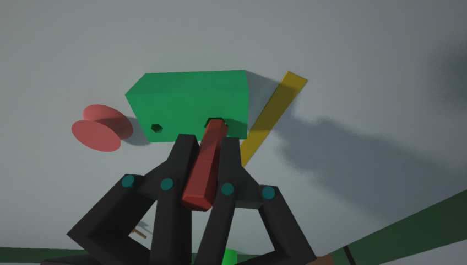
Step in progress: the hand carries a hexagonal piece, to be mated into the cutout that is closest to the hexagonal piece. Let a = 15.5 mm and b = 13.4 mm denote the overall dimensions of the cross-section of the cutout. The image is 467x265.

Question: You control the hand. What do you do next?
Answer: Swing the hexagonal piece's tail end 6° to the right, pivoting on its tip. Twist it 3° anticlockwise, as seen from its tail end. Shift the hexagonal piece 0.7 mm to the left and 1.9 mm away from the viewer. Then slide it straight in.
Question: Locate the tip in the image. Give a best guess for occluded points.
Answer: (217, 127)
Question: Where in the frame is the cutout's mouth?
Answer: (216, 126)
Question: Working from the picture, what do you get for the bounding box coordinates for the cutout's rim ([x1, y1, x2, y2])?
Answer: [204, 117, 227, 134]
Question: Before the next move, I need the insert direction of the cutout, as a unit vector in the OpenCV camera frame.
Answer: [-0.02, -0.67, 0.74]
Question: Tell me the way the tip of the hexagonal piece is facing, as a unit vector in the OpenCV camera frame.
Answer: [0.08, -0.64, 0.77]
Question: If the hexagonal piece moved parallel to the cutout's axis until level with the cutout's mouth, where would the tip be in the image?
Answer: (217, 123)
